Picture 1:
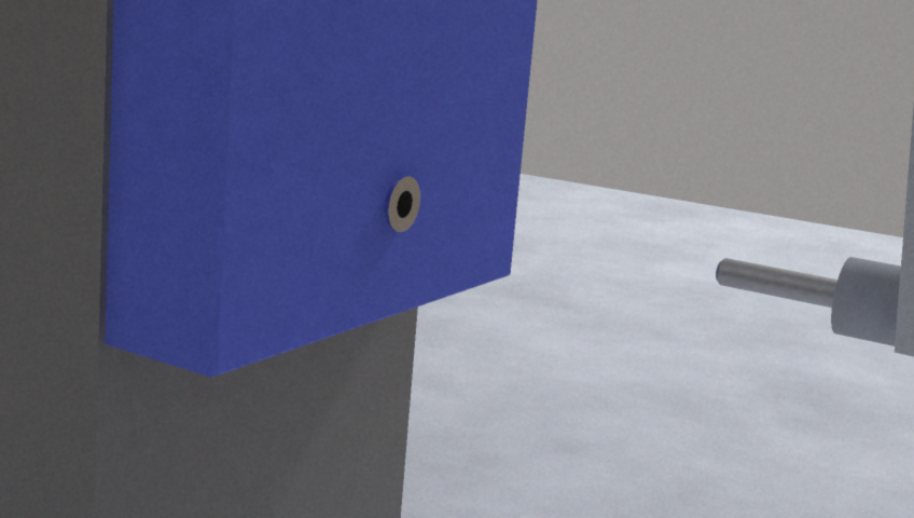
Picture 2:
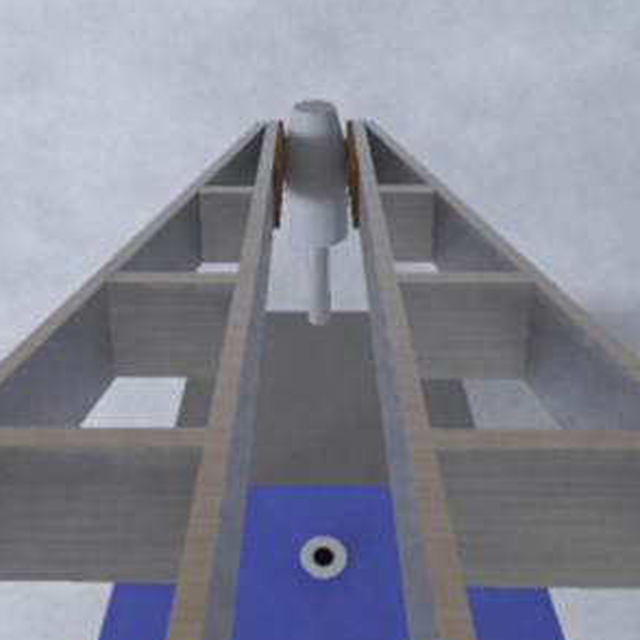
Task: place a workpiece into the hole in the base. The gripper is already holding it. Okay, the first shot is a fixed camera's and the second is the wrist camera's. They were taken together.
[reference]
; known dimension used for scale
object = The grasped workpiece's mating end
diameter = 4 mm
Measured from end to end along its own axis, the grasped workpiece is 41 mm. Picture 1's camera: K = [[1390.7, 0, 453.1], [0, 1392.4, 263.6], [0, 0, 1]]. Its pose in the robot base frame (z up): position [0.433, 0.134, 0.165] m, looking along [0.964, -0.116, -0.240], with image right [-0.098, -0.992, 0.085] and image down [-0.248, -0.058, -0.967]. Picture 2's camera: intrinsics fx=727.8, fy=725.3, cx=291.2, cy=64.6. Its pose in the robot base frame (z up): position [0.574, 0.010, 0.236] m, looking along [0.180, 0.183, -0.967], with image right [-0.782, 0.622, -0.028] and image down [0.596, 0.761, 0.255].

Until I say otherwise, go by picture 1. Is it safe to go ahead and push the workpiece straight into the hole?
Yes. It's lined up and straight, so push it straight in.
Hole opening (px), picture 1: (404, 204)
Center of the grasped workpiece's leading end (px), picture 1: (719, 270)
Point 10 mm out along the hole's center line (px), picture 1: (456, 215)
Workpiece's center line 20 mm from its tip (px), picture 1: (857, 298)
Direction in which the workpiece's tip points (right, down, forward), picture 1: [-0.86, -0.19, 0.48]
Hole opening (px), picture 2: (323, 556)
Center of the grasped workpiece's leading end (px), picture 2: (320, 321)
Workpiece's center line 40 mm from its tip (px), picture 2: (314, 114)
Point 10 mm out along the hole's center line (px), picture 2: (323, 516)
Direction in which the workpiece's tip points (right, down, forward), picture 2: [0.03, 0.96, 0.26]
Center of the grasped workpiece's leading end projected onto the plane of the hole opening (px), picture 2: (322, 556)
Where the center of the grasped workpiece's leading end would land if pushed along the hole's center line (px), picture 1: (405, 204)
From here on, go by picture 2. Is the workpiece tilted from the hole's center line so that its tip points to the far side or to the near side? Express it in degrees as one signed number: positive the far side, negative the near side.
1
